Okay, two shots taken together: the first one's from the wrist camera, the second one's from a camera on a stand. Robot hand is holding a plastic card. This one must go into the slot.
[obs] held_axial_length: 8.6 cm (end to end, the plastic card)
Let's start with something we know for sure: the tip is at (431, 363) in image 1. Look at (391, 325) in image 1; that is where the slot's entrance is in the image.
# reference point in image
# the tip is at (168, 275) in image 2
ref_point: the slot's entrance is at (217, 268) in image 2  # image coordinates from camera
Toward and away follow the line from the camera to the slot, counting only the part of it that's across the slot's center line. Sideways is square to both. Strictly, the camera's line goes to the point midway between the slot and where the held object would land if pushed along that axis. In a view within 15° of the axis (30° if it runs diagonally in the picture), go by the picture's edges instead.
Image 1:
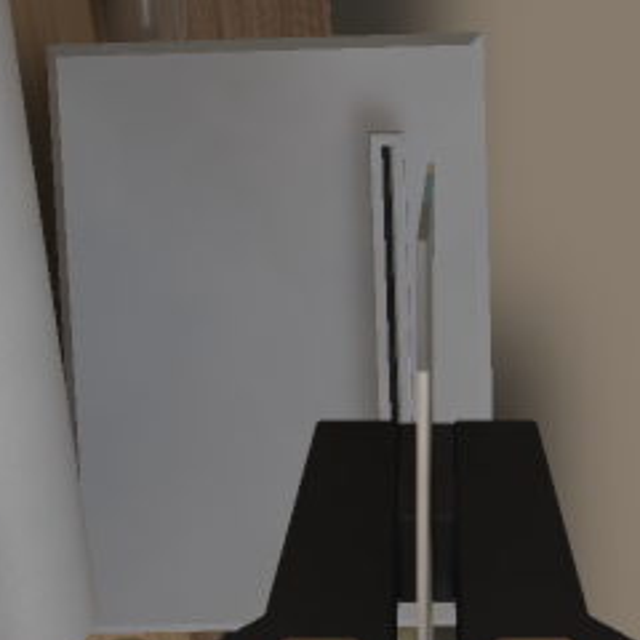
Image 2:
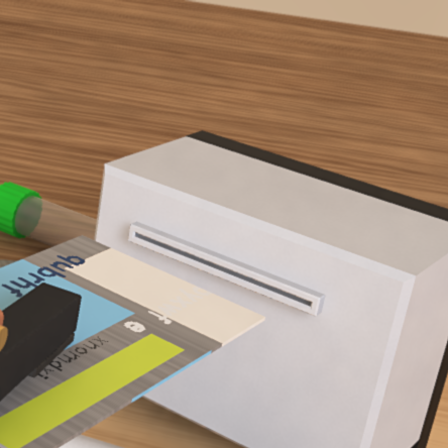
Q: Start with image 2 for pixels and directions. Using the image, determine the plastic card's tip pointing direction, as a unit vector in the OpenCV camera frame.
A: [0.64, -0.25, 0.72]
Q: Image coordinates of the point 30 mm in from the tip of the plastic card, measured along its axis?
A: (96, 310)
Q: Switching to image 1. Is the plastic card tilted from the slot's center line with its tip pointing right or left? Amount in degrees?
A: 0.0 degrees
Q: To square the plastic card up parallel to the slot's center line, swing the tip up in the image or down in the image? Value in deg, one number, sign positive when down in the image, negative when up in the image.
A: 0.0
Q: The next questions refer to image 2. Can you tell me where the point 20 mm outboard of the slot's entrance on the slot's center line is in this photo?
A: (176, 289)
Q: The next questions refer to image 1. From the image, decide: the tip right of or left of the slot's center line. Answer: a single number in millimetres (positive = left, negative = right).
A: -6
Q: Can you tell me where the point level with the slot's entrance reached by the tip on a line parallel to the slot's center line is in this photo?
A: (432, 329)
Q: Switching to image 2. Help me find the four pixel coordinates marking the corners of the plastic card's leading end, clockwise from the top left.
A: (86, 236), (260, 314), (259, 317), (86, 239)
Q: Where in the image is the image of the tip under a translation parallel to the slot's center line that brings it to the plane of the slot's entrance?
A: (224, 247)
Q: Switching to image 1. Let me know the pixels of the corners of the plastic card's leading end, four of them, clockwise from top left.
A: (427, 173), (434, 173), (434, 549), (427, 549)
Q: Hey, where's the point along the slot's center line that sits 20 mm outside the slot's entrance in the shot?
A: (386, 350)
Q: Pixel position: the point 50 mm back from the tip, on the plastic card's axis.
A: (427, 459)
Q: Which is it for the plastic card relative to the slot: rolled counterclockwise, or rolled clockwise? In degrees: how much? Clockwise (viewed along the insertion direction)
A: clockwise, 1.7 degrees
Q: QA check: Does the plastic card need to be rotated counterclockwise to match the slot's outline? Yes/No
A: Yes
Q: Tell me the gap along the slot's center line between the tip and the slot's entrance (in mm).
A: 27 mm
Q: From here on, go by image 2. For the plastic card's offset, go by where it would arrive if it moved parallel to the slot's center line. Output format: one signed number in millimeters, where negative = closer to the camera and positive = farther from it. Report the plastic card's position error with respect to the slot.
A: -5
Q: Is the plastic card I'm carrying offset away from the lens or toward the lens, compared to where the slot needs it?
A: It's offset toward the lens.
